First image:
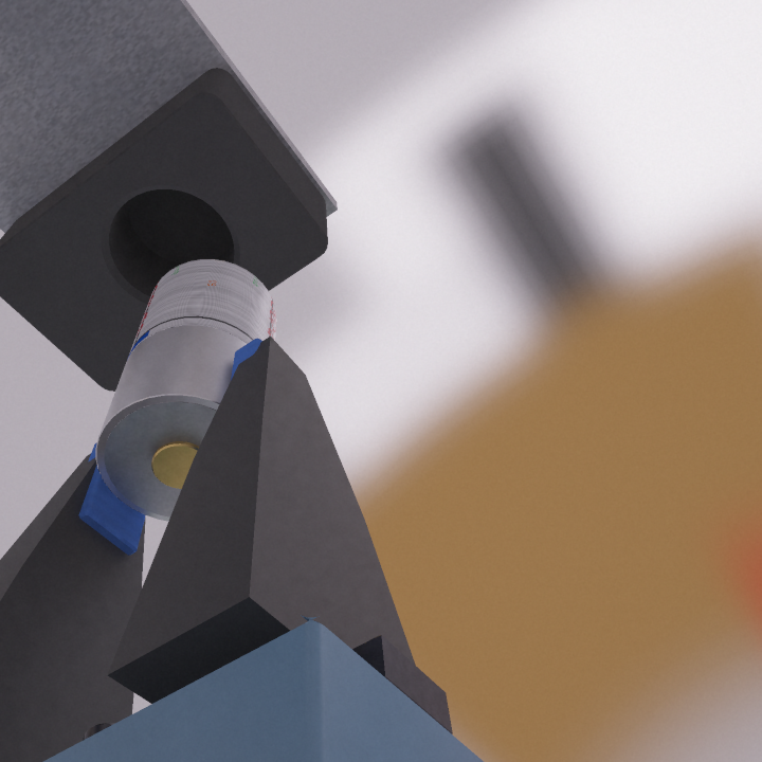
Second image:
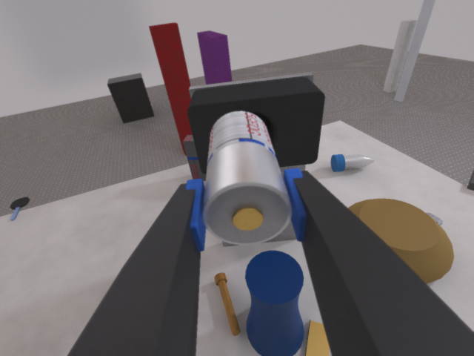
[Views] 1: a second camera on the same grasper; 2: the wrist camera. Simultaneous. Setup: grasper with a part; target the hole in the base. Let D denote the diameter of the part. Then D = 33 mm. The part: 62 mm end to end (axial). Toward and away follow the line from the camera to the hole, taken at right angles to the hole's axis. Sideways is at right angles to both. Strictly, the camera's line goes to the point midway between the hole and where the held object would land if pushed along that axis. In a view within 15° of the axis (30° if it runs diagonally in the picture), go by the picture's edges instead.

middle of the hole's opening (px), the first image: x=171, y=251
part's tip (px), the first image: x=213, y=316
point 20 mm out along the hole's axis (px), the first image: x=160, y=281
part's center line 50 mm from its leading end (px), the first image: x=189, y=430
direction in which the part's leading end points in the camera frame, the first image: [-0.09, -0.55, 0.83]
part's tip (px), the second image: x=239, y=138
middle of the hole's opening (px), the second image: x=249, y=137
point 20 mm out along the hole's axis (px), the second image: x=252, y=152
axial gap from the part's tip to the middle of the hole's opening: 26.3 mm
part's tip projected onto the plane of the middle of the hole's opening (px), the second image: x=237, y=119
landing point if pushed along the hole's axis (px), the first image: x=222, y=273

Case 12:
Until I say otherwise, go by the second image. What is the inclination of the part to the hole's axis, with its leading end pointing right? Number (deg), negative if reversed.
0.0

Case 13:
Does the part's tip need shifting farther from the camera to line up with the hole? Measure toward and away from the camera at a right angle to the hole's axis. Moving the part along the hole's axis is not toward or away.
yes
